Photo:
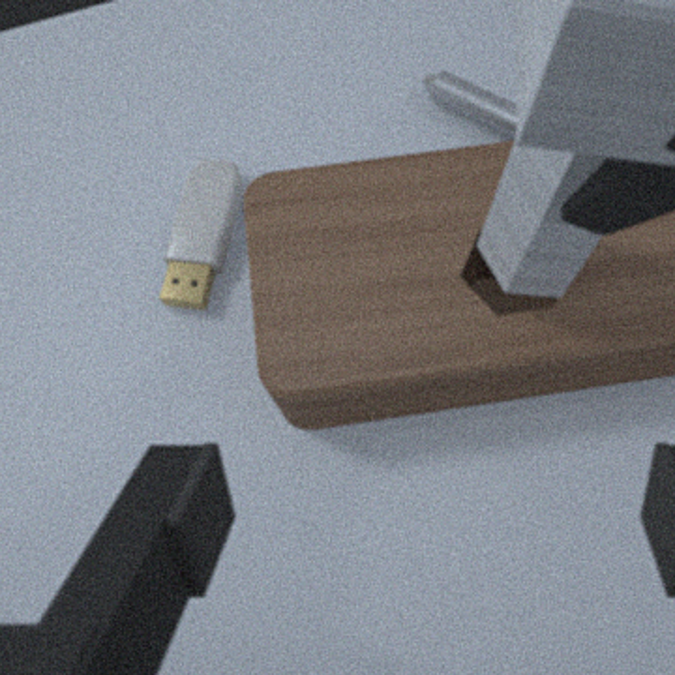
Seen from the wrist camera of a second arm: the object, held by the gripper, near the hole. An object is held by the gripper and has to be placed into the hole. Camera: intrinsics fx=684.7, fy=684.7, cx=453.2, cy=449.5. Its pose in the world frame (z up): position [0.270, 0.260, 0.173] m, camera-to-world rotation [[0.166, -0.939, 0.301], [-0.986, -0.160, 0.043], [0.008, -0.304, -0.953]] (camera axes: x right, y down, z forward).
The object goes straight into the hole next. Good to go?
Not yet. Swing the object's rear end 9 degrees left, pivoting on its tip. Turn it 10 degrees counterclockwise, as seen from its rear end. Move the object 0.30 cm left and 0.12 cm to the near side. Then push it straight in.

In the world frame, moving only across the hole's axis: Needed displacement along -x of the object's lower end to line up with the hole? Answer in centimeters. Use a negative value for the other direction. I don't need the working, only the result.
0.12

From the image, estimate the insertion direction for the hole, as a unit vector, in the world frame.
[0.00, 0.00, -1.00]

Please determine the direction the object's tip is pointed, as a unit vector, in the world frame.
[0.02, 0.16, -0.99]

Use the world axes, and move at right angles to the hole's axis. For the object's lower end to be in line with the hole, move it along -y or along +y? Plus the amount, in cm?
0.31 cm +y
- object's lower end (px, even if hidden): x=531, y=252
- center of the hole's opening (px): x=515, y=268
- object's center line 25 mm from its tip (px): x=564, y=188
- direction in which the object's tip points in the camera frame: [-0.16, 0.25, 0.95]
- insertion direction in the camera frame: [-0.01, 0.30, 0.95]
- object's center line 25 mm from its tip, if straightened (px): x=545, y=182
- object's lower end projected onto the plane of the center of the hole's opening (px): x=528, y=266
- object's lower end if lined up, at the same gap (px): x=518, y=254
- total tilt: 9 degrees
